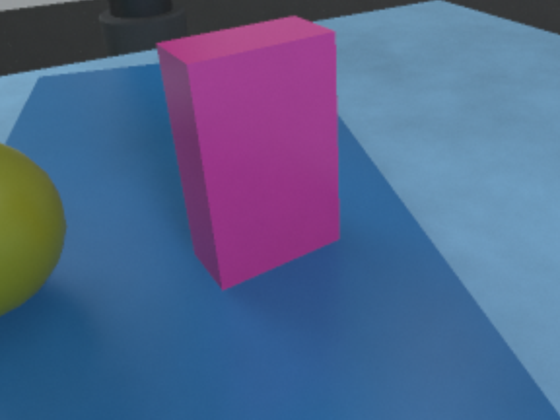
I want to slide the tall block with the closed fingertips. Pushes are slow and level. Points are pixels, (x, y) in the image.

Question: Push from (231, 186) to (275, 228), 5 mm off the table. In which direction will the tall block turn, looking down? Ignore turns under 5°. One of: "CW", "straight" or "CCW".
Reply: CW
